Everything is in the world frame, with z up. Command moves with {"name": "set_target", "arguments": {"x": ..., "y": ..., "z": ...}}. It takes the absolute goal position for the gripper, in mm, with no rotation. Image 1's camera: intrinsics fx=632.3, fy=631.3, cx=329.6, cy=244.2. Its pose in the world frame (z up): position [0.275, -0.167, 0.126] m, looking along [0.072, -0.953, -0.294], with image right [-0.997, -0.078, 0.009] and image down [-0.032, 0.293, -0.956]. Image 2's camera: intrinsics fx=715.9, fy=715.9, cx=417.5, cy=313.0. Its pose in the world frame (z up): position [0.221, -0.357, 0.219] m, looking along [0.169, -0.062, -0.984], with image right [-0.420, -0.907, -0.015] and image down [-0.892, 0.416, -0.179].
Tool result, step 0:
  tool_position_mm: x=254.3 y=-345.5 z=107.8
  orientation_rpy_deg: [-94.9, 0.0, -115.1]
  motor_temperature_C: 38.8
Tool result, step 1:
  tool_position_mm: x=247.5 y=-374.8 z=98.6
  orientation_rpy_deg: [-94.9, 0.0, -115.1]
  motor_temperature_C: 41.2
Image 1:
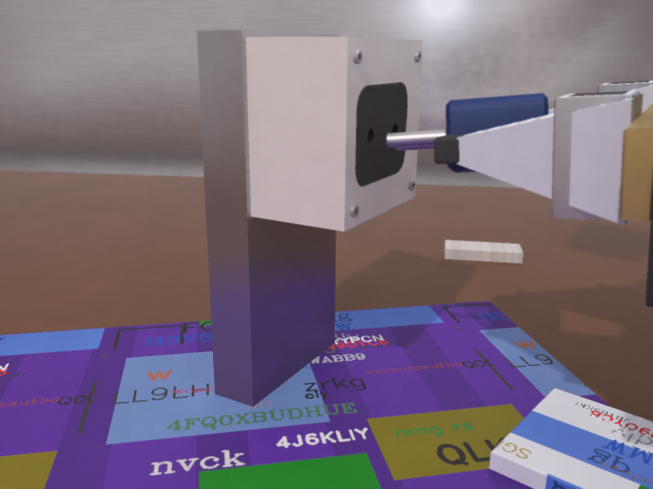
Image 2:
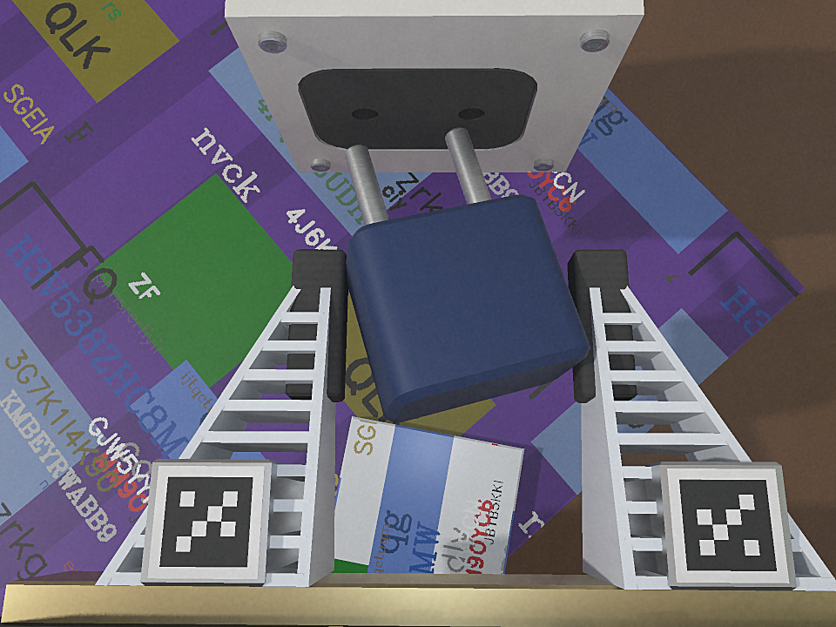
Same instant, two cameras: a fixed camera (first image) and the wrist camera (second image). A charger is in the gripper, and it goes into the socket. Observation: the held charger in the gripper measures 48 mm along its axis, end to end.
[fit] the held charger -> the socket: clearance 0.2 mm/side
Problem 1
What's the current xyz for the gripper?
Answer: x=247.5 y=-374.8 z=98.6

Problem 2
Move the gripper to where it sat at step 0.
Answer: {"name": "set_target", "arguments": {"x": 254.3, "y": -345.5, "z": 107.8}}

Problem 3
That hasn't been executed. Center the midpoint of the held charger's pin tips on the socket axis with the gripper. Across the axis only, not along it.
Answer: {"name": "set_target", "arguments": {"x": 246.6, "y": -376.8, "z": 101.2}}
